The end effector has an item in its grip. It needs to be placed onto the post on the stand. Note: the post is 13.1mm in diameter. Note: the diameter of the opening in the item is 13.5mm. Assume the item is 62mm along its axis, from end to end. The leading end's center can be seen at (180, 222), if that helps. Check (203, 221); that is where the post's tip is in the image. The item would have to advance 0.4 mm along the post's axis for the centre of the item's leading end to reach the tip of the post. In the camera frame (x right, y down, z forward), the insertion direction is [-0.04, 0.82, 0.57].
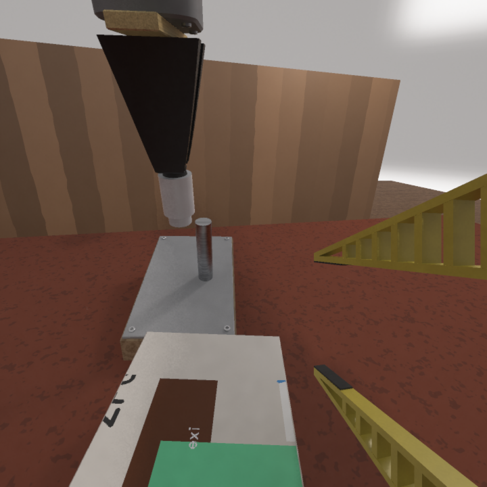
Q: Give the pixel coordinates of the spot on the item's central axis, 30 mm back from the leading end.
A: (176, 185)

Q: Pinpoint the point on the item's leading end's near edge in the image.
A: (180, 227)

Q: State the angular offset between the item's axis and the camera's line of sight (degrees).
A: 62°

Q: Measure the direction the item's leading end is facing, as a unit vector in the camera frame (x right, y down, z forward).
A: [-0.03, 0.83, 0.56]

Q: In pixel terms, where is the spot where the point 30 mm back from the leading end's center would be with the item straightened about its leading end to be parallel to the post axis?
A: (176, 185)

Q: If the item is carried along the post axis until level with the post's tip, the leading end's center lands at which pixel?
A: (180, 222)

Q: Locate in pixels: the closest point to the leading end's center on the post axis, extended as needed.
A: (203, 221)

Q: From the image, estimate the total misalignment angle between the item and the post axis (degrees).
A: 1°
